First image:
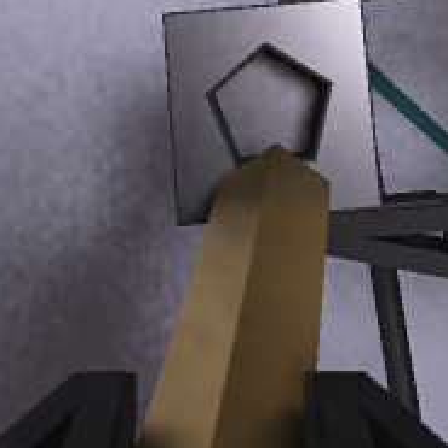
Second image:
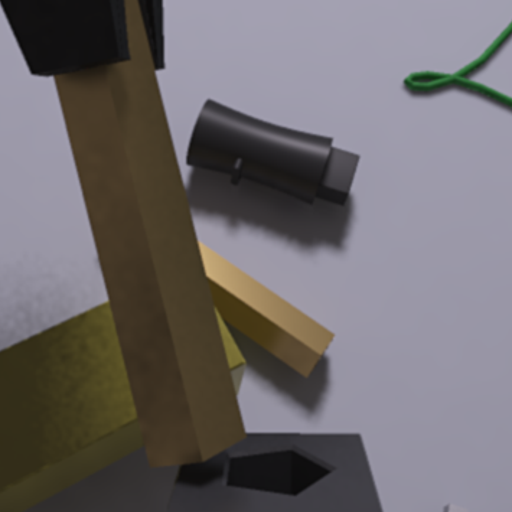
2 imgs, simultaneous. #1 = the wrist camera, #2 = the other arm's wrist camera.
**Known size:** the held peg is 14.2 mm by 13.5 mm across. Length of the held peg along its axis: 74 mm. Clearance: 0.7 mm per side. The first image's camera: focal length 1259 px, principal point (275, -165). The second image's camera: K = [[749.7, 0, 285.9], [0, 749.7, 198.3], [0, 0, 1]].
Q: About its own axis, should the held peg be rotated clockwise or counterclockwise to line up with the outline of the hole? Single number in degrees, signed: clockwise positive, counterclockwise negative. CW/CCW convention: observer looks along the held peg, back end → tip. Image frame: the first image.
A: -6
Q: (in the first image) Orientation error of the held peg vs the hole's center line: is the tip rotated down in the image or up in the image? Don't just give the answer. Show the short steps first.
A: Tip at (276, 198)
50 mm back along its center line: (237, 399)
If it were straight, that would be at (280, 253)
The difference has a component of 149.7 px down in the image
At about 11.59 px/mm, that's 149.7 / 11.59 = 12.9 mm
Its back end leans asin(12.9 / 50) = 15° that way, so its tip points up in the image
=> Up
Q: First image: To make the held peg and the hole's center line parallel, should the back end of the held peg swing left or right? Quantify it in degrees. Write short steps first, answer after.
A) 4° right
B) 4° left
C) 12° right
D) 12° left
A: Tip at (276, 198)
50 mm back along its center line: (237, 399)
If it were straight, that would be at (280, 253)
The difference has a component of 42.2 px left
At about 11.05 px/mm, that's 42.2 / 11.05 = 3.8 mm
Its back end leans asin(3.8 / 50) = 4° that way, so its tip points right
=> A
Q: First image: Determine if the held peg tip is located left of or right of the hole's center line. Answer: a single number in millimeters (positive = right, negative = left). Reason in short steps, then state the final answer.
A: Tip at (276, 198), hole at (271, 109)
Gap along the axis ≈ 2.8 mm
Pushed straight in, it lands at (276, 195)
Its miss has a component of 5.0 px right
Scale that way ≈ 7.53 px/mm
Offset = 5.0 / 7.53 = 0.7 mm
=> 0.7
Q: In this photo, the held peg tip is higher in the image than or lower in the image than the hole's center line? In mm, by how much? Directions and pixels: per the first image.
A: Lower, 11.2 mm
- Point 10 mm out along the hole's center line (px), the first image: (271, 112)
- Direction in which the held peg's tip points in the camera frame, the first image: [0.07, -0.08, 0.99]
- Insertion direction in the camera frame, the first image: [-0.01, 0.18, 0.98]
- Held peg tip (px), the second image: (197, 448)
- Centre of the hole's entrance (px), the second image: (274, 468)
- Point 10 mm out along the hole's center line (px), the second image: (275, 400)
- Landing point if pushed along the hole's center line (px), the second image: (197, 467)
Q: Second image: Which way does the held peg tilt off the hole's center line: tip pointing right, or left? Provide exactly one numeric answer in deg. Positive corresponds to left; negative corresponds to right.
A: -14
